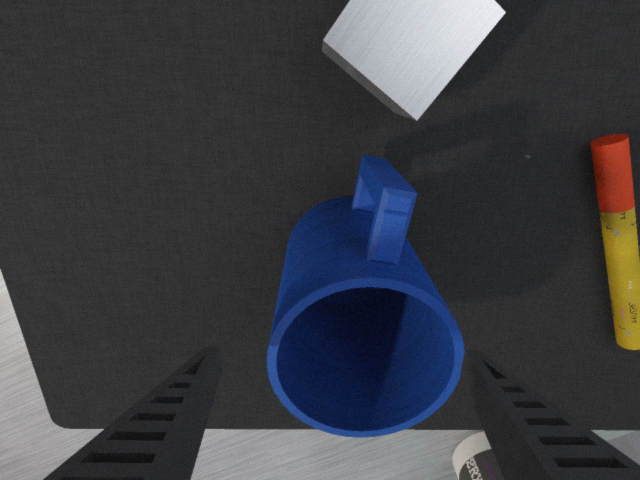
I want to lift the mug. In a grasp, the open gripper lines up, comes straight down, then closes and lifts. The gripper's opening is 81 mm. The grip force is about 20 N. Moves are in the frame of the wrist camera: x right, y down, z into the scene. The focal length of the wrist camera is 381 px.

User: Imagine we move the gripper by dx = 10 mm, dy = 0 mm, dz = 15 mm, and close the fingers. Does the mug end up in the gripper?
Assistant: Yes.
